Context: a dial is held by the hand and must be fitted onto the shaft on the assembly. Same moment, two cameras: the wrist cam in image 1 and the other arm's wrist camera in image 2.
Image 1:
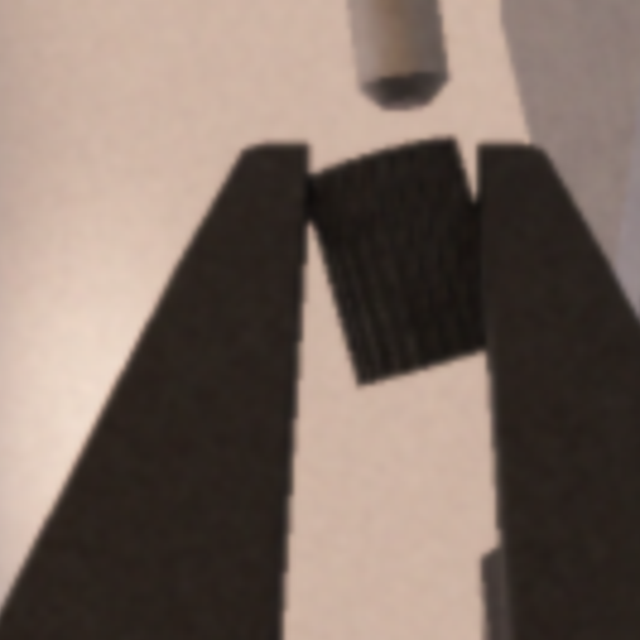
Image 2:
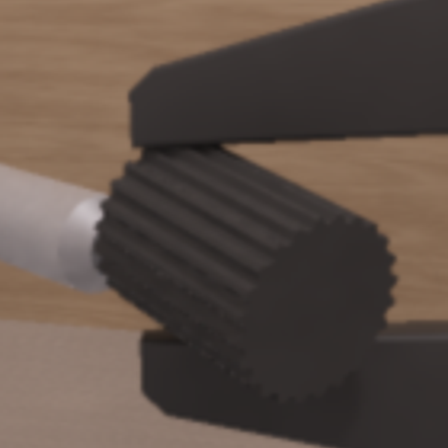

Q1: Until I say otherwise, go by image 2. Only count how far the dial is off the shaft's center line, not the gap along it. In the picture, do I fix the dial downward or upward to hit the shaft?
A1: Fix it downward in the picture.
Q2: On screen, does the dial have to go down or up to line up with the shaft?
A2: Down
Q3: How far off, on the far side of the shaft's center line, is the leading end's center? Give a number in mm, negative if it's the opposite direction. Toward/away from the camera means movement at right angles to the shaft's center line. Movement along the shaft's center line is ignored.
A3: 0.6
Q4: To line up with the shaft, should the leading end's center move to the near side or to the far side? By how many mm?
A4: 0.6 mm to the near side
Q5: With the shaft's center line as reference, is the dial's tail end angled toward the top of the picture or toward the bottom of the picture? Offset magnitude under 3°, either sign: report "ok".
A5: Down
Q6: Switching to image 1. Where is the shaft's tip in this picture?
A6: (406, 104)
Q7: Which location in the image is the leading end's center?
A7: (378, 160)
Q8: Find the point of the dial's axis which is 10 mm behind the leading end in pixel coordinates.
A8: (410, 271)
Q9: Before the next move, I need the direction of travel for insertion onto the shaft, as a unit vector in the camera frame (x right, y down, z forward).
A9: [-0.12, -0.97, 0.23]
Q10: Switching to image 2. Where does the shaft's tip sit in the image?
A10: (112, 249)
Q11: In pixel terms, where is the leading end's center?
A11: (169, 221)
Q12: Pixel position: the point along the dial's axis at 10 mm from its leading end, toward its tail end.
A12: (246, 267)
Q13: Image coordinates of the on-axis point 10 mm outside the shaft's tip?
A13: (192, 275)
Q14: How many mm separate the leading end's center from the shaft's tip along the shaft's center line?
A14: 4.9 mm
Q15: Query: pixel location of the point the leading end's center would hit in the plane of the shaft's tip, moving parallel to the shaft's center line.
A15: (130, 210)
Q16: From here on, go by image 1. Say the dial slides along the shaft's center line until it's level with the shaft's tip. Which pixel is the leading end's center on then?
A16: (371, 104)
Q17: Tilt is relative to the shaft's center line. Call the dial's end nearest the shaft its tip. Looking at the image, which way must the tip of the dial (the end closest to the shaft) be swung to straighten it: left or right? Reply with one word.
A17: right
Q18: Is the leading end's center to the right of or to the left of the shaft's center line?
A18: Left
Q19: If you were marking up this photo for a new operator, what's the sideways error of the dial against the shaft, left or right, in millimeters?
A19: Left, 3.0 mm
